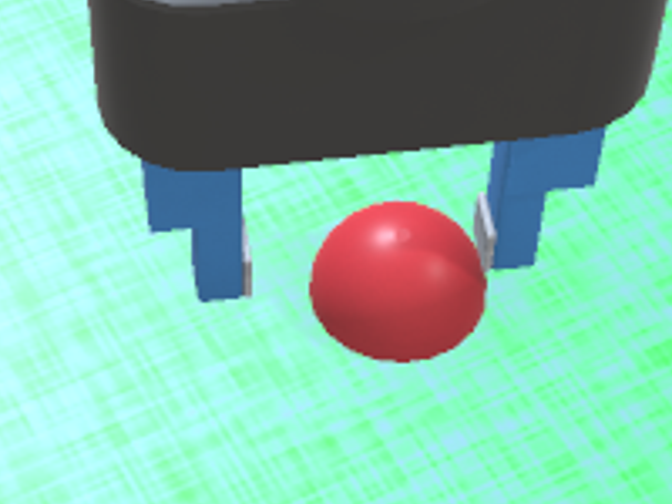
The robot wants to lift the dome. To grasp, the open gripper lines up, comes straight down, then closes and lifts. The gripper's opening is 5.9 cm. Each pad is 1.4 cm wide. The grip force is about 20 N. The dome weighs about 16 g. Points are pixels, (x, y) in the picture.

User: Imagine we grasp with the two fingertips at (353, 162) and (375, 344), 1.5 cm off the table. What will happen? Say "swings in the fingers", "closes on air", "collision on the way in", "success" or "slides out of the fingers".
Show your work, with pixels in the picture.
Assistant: Way in: clear.
The fingers overlap it by 0.8 cm from their tips.
They meet a corner or a slope.
That's too steep for friction to hold.
Answer: slides out of the fingers
